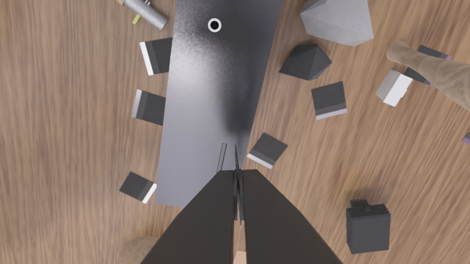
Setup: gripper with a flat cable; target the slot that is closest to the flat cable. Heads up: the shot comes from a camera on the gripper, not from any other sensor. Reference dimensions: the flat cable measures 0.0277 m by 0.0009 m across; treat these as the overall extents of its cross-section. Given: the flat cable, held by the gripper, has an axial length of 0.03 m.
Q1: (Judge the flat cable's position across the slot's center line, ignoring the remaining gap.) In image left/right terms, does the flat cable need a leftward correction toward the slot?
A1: Yes

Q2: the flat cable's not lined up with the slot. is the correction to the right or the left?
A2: to the left

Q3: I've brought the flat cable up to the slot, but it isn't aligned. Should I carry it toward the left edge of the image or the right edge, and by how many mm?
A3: The left edge, 8.8 mm

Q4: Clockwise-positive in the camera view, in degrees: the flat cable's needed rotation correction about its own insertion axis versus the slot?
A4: 13°

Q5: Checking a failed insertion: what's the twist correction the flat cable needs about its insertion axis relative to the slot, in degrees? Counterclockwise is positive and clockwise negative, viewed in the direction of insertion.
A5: -13°

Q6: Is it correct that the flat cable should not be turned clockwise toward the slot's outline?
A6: No

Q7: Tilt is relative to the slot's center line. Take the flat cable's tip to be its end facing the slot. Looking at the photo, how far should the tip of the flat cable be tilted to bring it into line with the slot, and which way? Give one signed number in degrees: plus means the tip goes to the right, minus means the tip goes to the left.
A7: 2°

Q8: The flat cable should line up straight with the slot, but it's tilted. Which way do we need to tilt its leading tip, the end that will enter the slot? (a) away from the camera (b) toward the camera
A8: b

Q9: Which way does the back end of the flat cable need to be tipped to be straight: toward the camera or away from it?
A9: The back end needs to be tipped away from the camera.

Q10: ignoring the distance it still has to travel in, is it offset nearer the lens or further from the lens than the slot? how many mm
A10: nearer the lens, 6.5 mm
